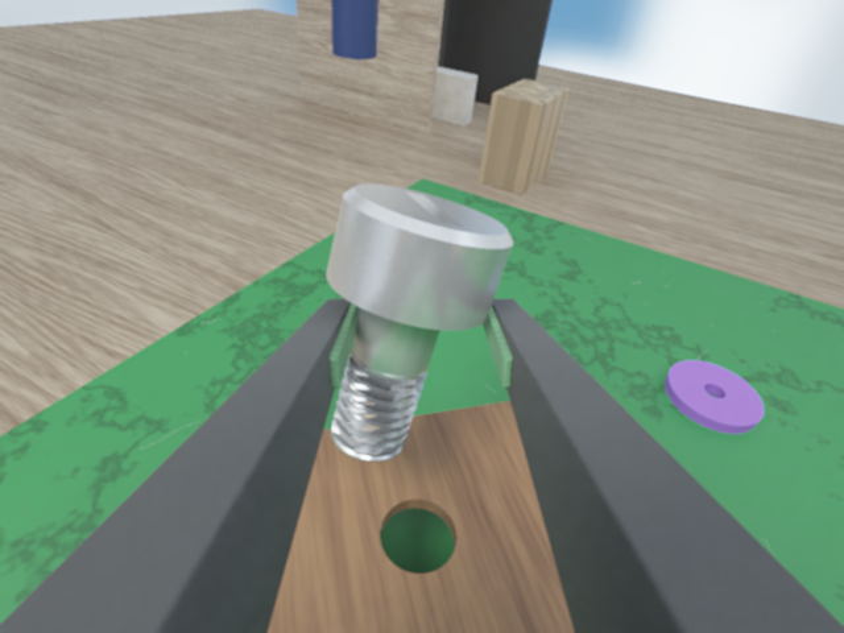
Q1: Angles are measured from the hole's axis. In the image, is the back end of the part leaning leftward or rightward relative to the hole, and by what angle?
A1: Rightward, 10°

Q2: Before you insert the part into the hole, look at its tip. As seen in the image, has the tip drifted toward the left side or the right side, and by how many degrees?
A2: The left side, 10 degrees

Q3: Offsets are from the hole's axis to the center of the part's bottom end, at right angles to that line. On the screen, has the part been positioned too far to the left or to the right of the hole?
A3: It has been positioned too far to the left.

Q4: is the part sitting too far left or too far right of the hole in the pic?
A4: too far left

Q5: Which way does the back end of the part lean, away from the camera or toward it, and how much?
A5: Away from the camera, 15 degrees.

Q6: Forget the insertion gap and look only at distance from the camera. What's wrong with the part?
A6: Too far from the camera.
